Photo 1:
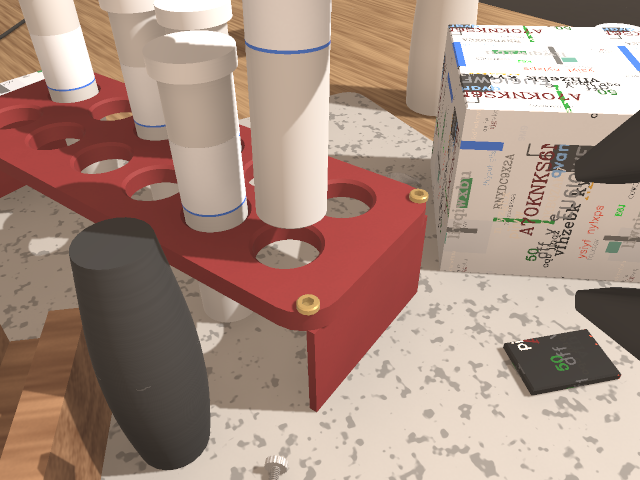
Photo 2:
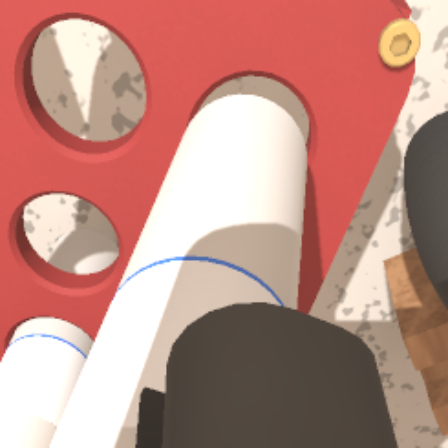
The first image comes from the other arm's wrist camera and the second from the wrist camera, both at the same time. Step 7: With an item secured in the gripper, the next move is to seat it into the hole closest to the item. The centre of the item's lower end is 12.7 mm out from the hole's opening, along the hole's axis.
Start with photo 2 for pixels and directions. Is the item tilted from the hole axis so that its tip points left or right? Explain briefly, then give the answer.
Tip at [243, 161]
30 mm back along its center line: [222, 246]
If it were straight, that would be at [238, 246]
The difference has a component of 15.5 px left
At about 6.96 px/mm, that's 15.5 / 6.96 = 2.2 mm
Its back end leans asin(2.2 / 30) = 4° that way, so its tip points right
Answer: right

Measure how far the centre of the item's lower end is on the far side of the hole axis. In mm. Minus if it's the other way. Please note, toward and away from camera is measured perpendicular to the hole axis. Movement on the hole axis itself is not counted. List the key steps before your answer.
Photo 2: tip at [243, 161], hole at [250, 143]
Photo 1: tip at [291, 211], hole at [286, 243]
Let g be the gap along the axis, d the offset away from photo 2's camera, and s the offset to the right in photo 2
s ≈ -1.2 mm
In photo 2 it looks 2.8 mm out along the axis: 0.35 g + 0.94 d + 0.01 s = 2.8
In photo 1 it looks 10.0 mm out along the axis: 0.77 g + 0.28 d - 0.57 s = 10.0
Solving: g = 12.7 mm, d = -1.8 mm
Answer: -1.8
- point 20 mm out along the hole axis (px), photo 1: [283, 193]
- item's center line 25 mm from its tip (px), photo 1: [290, 138]
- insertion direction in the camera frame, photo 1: [0.01, 0.78, 0.63]
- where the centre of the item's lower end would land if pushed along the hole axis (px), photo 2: [244, 133]
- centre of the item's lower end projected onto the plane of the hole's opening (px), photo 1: [293, 242]

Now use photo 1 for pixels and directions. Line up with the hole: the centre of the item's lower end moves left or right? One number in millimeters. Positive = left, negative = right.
2.1

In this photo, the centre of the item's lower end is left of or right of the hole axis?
right
